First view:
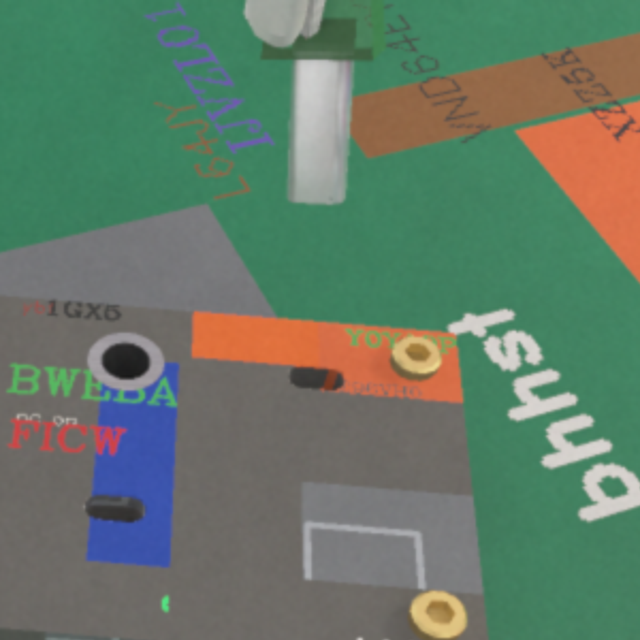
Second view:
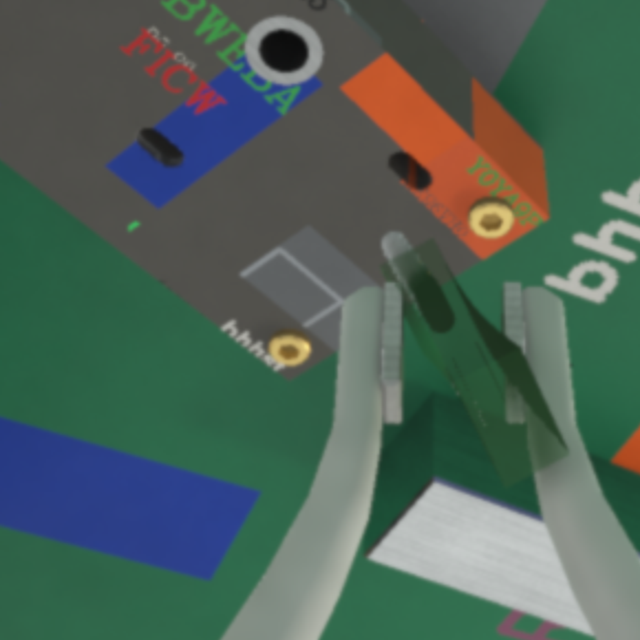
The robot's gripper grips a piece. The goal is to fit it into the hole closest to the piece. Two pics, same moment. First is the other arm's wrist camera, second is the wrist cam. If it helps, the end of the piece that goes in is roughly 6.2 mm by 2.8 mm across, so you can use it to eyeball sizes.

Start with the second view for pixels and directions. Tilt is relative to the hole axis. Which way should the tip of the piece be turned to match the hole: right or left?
Right
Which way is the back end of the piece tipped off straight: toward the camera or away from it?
The back end is tipped toward the camera.
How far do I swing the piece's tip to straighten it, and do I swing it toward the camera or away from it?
22°, toward the camera
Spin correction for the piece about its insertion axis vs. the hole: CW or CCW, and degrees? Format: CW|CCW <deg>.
CCW 18
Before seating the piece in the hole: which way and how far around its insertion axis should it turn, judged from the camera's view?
counterclockwise 18°
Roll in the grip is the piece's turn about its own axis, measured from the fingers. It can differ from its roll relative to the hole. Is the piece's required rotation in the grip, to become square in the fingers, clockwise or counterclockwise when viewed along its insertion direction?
Clockwise
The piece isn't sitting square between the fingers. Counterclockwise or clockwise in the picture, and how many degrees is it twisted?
Counterclockwise, 24°
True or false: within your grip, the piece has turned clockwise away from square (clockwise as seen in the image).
False
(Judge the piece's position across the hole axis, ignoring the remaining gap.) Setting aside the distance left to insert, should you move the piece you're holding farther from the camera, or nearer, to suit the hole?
Farther
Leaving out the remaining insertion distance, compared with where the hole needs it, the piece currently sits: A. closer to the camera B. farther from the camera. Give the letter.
A
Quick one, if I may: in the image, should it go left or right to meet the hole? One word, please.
right
